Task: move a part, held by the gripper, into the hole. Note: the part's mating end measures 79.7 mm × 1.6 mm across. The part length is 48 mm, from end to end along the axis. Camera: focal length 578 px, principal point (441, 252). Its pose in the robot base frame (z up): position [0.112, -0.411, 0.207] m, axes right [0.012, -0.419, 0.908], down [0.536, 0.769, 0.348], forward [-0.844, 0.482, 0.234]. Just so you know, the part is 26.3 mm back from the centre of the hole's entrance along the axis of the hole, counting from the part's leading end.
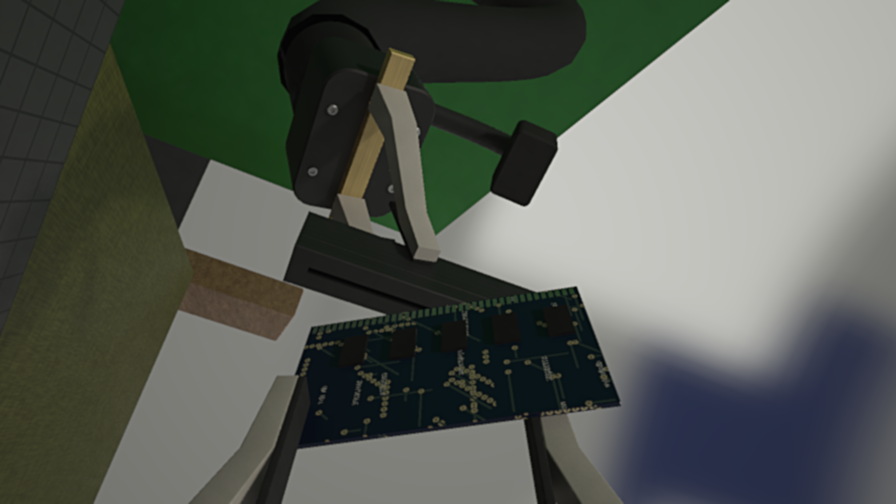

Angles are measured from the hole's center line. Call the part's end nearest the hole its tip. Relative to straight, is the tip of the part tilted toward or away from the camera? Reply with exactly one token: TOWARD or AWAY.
AWAY

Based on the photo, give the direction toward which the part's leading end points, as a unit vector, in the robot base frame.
[-1.00, 0.05, 0.05]

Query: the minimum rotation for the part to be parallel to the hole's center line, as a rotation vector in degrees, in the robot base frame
[0, -1, 3]

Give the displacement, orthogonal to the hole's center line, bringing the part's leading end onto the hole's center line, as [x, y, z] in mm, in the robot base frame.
[0.0, 21.1, 0.7]
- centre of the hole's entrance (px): (418, 307)

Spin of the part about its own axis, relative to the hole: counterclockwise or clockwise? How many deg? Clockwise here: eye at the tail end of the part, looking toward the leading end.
counterclockwise, 33°

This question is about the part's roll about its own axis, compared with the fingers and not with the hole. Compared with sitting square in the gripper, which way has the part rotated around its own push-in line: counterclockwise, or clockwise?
It has rotated counterclockwise, by 10 degrees.

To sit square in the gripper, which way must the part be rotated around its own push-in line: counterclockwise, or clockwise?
It must be rotated clockwise, by 10 degrees.

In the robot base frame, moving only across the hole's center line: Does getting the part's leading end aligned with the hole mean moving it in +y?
yes
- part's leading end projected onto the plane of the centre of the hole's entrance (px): (442, 260)
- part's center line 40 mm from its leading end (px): (440, 404)
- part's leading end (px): (441, 308)
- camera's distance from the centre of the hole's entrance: 20.4 cm
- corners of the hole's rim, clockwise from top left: (311, 267), (520, 338), (517, 343), (309, 273)
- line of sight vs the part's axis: 34°
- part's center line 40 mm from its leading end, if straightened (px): (440, 411)

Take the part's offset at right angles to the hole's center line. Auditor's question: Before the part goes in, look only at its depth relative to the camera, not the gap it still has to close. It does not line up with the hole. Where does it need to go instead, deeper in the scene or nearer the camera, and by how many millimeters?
Deeper in the scene, 19.8 mm

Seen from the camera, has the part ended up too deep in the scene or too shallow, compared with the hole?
Too shallow
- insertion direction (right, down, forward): [0.01, -0.53, 0.85]
